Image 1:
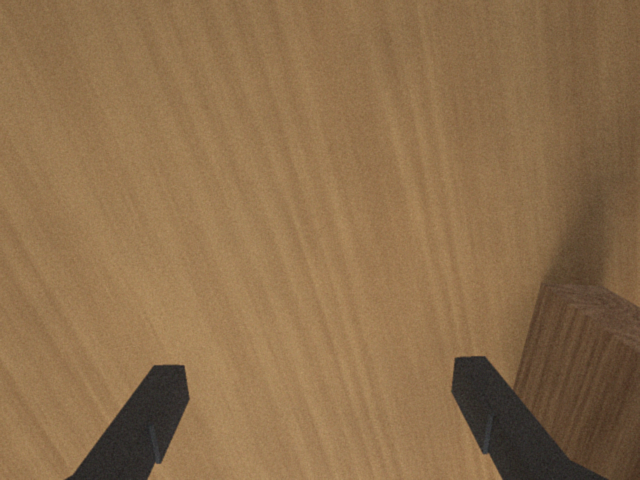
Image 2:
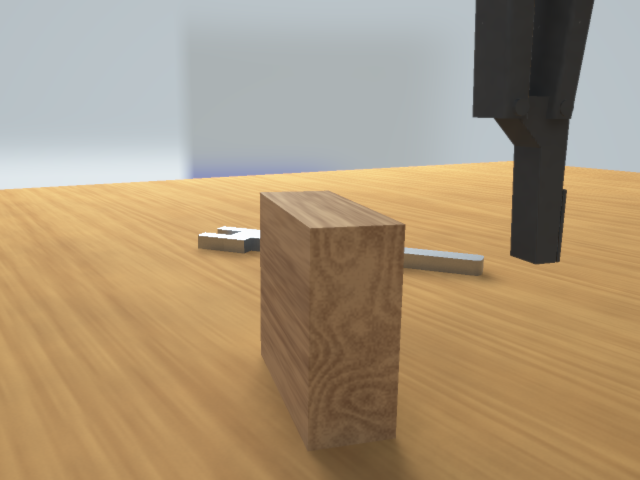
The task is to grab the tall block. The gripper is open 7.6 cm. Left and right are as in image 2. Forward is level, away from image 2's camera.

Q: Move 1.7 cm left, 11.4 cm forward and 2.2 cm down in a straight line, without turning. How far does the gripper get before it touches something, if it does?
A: All the way
